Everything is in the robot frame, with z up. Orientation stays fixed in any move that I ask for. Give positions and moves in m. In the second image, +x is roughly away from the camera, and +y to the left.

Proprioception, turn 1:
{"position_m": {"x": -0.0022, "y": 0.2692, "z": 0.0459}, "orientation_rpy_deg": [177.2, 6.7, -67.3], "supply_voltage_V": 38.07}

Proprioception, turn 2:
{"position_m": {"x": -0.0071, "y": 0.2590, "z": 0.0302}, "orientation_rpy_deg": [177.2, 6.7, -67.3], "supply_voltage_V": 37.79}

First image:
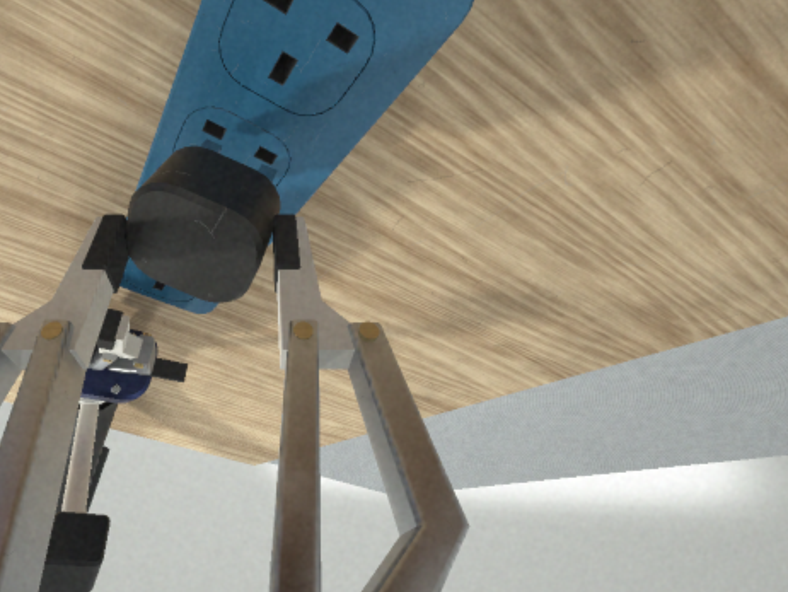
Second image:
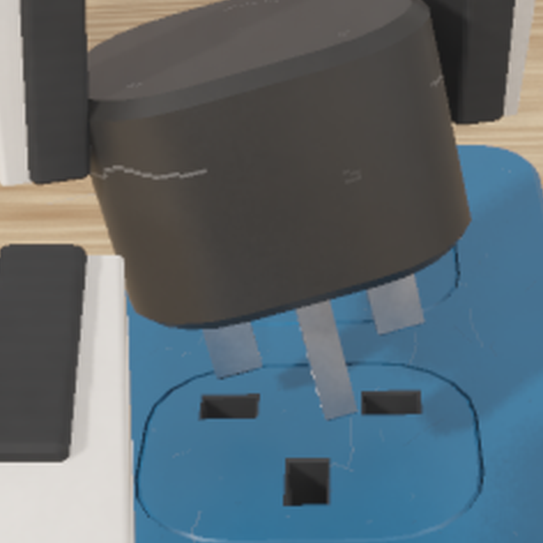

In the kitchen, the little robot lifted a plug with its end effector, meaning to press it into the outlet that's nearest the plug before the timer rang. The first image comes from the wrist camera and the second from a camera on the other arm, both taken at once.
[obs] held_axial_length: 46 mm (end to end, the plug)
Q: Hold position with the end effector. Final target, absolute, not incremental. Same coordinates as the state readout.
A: {"x": -0.0071, "y": 0.2590, "z": 0.0302}
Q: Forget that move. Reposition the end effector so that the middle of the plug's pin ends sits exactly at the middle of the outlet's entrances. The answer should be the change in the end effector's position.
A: {"x": -0.0002, "y": 0.0031, "z": -0.0103}
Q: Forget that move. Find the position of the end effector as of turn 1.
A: {"x": -0.0022, "y": 0.2692, "z": 0.0459}
